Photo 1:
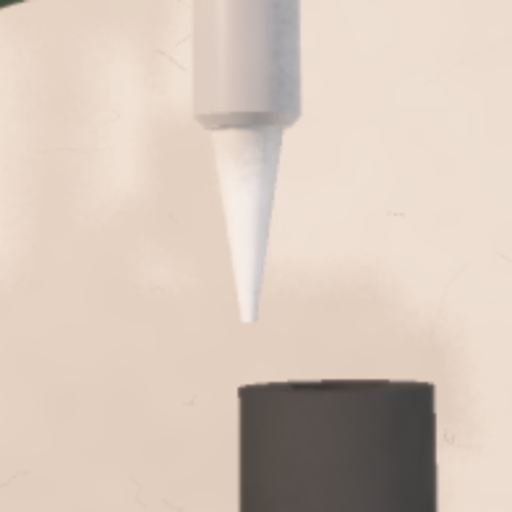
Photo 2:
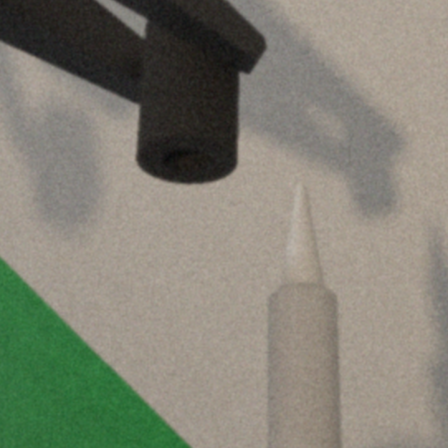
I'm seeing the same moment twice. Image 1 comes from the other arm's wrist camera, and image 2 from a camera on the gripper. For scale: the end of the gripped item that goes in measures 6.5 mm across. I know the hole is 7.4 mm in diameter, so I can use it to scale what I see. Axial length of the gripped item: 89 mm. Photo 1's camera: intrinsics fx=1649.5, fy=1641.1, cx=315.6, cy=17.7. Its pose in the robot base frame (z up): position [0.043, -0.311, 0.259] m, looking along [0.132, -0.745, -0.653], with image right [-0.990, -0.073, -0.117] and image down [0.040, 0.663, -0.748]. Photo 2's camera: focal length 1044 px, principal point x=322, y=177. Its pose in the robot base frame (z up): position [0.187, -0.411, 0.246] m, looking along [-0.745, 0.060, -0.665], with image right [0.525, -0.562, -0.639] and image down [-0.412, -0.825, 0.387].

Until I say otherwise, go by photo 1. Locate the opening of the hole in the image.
x=336, y=386
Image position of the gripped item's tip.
x=249, y=321
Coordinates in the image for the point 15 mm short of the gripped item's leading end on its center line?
x=247, y=151
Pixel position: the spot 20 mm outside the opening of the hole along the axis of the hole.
x=332, y=131
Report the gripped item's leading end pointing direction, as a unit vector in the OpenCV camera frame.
[0.02, 0.99, -0.15]
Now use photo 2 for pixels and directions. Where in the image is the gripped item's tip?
x=301, y=184
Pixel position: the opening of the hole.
x=187, y=161
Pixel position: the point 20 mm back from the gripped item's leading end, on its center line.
x=303, y=312
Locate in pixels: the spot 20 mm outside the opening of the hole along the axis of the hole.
x=181, y=284
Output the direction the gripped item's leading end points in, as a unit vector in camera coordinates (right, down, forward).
[-0.02, -0.88, 0.47]
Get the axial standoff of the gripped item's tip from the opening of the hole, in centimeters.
0.46 cm
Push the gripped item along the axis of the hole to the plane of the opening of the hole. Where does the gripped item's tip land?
x=301, y=157
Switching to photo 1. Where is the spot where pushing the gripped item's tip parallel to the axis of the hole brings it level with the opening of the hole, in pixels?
x=249, y=375
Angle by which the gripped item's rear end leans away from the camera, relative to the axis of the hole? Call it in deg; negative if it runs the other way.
0
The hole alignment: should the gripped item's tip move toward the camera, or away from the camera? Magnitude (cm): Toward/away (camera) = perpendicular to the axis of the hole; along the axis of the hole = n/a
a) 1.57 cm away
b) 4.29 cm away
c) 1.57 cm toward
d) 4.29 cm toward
c
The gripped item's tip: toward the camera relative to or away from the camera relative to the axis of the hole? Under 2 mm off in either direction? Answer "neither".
away
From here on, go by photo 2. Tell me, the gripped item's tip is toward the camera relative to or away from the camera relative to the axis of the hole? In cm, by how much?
toward, 0.18 cm
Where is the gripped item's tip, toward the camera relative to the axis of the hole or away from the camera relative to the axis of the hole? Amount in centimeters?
toward, 0.18 cm
